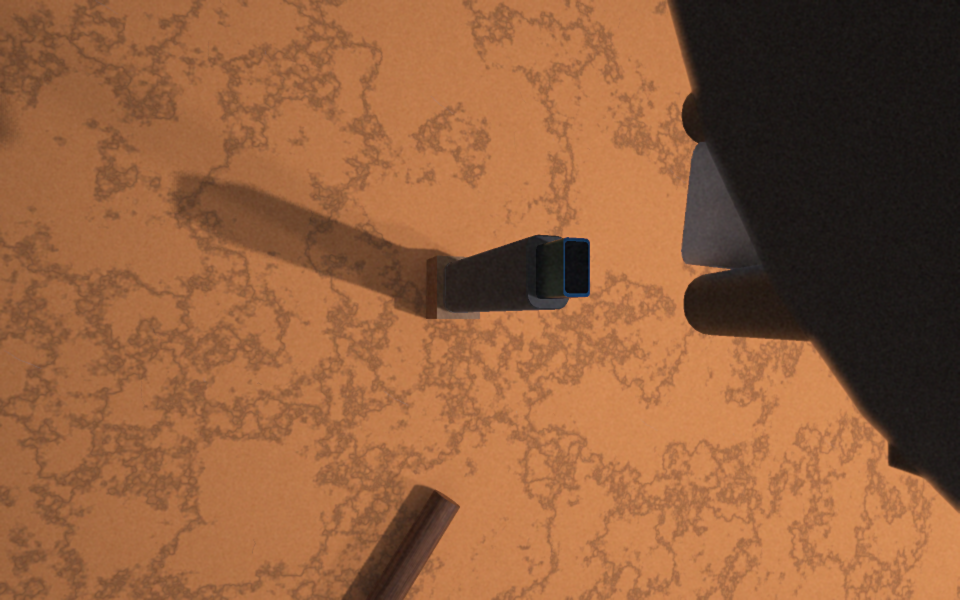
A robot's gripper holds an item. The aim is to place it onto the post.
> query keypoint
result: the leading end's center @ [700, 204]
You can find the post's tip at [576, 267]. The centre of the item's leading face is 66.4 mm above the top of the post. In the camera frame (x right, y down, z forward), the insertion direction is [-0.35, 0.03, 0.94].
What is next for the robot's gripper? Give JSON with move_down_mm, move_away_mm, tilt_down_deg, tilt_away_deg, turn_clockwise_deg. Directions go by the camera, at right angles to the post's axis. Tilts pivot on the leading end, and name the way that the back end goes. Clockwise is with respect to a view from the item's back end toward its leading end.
{"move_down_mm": 8.9, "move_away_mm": 7.8, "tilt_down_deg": -16, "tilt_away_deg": -24, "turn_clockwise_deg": 5}

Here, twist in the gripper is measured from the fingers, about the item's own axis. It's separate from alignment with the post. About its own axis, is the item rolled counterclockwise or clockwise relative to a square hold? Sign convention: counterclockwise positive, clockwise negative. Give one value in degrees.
8
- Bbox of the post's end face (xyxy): [563, 236, 590, 297]
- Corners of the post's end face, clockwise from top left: [563, 236], [589, 238], [590, 297], [563, 296]
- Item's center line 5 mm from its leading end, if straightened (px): [718, 199]
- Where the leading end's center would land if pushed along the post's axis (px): [550, 245]
